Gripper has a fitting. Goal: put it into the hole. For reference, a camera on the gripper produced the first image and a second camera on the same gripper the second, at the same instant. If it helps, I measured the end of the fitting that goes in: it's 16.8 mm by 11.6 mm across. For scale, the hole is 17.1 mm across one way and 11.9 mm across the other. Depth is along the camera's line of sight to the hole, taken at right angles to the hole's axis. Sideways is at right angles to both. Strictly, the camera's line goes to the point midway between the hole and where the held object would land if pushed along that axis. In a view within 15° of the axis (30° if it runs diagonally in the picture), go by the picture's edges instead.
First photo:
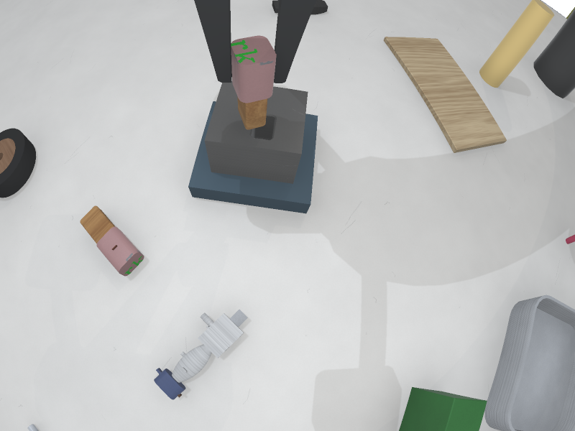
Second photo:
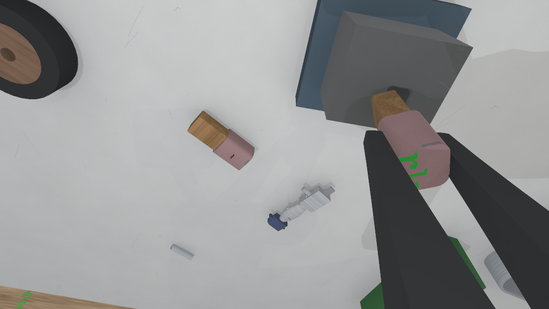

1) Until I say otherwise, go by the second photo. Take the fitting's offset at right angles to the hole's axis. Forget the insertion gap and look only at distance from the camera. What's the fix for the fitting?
Move it away from the camera.

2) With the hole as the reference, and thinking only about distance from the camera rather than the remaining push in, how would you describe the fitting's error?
Closer to the camera than the target

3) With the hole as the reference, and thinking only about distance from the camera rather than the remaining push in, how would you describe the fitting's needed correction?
Further from the camera

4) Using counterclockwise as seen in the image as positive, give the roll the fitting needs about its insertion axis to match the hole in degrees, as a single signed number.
-27.4

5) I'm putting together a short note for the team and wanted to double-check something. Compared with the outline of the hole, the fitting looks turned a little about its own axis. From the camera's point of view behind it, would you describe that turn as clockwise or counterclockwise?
Counterclockwise

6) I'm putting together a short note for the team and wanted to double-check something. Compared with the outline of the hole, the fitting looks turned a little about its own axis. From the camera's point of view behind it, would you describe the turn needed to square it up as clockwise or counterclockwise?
Clockwise

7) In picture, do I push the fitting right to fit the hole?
Yes

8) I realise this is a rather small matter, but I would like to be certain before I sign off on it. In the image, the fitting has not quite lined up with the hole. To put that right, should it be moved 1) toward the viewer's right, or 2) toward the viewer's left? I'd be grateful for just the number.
1

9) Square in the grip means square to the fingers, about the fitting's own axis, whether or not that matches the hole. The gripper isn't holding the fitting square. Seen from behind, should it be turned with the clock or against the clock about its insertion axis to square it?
It should be turned with the clock.
